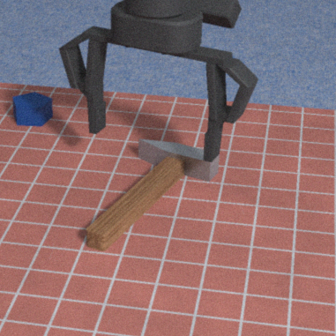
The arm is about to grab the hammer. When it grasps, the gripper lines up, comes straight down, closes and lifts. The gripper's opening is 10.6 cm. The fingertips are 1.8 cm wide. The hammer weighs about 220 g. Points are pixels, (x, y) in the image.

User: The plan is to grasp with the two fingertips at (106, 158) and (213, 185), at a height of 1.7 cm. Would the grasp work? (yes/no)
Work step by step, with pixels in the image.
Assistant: Way in: clear.
Between the pads: nothing. They close 0.2 cm short of it.
Answer: no
